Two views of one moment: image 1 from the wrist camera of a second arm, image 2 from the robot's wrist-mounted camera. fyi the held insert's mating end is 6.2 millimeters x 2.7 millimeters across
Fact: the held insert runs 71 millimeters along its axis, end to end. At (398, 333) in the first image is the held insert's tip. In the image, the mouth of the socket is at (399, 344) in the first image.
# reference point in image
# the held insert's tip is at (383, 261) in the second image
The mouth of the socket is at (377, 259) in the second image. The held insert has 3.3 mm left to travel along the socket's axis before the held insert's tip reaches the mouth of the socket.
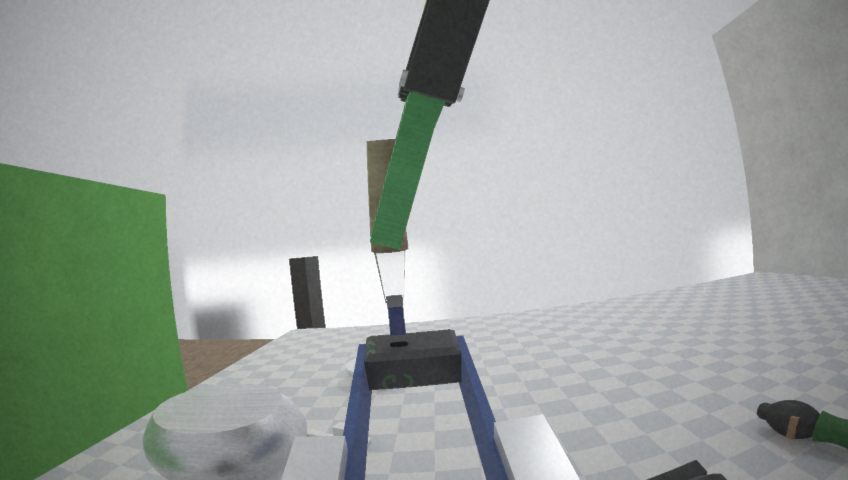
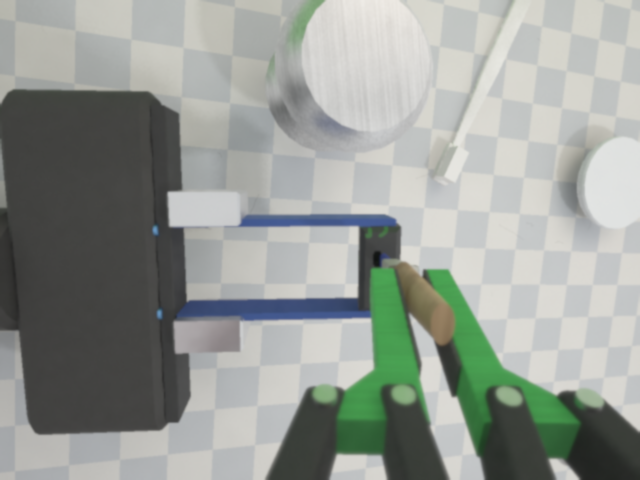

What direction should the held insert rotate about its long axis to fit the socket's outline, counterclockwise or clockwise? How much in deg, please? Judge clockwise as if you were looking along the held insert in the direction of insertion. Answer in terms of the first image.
0°
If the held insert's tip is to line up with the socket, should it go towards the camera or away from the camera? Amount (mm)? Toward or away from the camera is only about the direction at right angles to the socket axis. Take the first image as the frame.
2 mm towards
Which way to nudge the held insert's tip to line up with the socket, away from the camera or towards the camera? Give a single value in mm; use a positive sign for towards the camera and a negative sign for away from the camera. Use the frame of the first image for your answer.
+2
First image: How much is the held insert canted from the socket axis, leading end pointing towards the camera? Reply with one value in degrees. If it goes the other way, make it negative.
+5
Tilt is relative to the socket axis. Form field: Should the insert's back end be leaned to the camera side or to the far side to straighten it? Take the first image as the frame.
The back end should be leaned 5° to the camera side.
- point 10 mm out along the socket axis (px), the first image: (396, 321)
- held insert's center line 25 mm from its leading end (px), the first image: (391, 271)
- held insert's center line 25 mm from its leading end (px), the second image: (397, 275)
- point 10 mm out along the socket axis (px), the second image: (379, 264)
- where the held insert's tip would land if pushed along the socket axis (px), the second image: (382, 259)
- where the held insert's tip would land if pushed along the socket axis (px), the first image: (398, 340)
